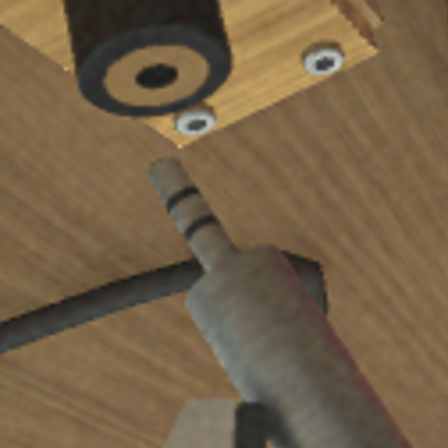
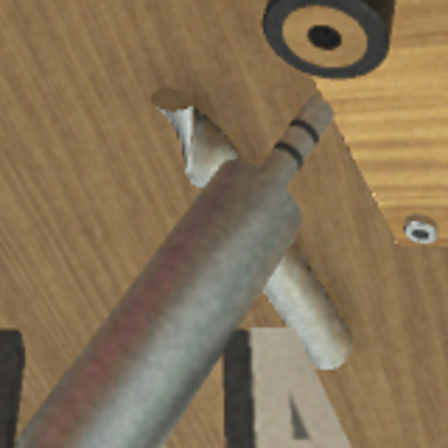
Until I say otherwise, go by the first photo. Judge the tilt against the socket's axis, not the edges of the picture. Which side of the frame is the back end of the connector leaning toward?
Right
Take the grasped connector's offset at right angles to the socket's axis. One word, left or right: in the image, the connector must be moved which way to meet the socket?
right
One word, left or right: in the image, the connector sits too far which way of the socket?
left
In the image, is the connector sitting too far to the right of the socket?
No
